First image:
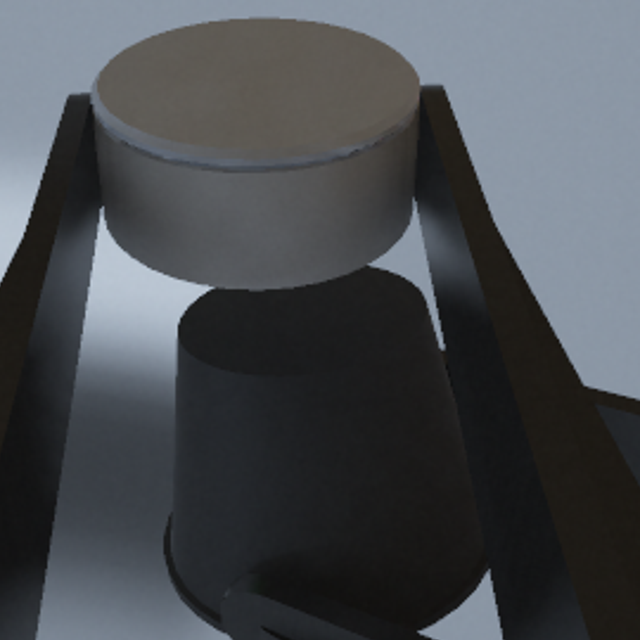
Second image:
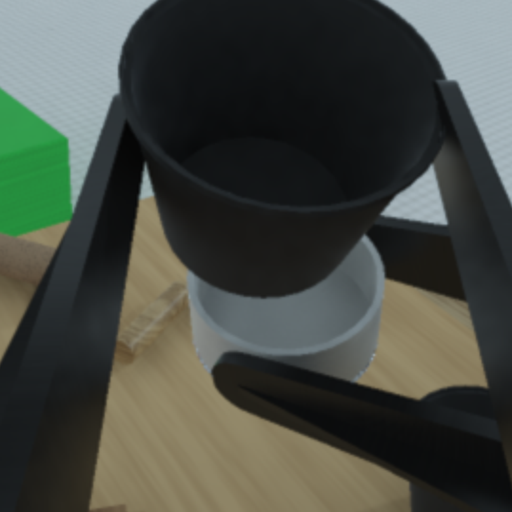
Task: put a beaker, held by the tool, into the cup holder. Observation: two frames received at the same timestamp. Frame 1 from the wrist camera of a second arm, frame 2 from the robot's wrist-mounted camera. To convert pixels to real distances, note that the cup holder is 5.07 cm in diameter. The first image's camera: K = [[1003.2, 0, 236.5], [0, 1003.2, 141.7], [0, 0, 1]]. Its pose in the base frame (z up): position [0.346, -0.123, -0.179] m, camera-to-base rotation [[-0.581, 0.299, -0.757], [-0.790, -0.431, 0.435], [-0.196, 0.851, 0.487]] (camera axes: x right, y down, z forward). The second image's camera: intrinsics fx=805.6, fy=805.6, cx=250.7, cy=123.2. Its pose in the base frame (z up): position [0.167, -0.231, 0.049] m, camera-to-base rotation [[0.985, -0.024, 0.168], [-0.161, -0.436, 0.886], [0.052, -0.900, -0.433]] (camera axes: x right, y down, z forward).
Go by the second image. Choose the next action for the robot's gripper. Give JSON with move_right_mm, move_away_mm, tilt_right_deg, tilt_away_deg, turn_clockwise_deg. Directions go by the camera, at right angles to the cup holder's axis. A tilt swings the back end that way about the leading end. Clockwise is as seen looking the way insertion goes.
{"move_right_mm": 7.2, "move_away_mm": 5.3, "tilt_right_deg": -8, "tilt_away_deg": 11, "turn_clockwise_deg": 0}
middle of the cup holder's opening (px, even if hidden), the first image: (257, 198)
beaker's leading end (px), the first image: (300, 312)
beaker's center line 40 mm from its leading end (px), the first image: (322, 489)
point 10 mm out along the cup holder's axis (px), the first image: (258, 245)
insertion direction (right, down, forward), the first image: [-0.03, -0.88, -0.47]
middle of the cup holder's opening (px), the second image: (285, 272)
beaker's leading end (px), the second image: (257, 211)
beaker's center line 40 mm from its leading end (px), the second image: (280, 103)
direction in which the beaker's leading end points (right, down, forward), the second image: [-0.12, 0.65, 0.75]
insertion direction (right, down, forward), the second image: [0.02, 0.79, 0.62]
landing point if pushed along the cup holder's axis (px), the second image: (259, 287)
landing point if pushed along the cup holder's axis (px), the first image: (300, 185)
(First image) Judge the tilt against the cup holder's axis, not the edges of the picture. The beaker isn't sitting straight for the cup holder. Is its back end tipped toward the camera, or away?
Toward
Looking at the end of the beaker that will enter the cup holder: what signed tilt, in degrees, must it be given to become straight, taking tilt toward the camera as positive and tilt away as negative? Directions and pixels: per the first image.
12°
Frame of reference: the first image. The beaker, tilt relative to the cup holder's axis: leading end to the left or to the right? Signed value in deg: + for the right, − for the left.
-6
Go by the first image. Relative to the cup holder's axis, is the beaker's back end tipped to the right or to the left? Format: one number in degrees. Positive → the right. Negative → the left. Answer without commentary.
6
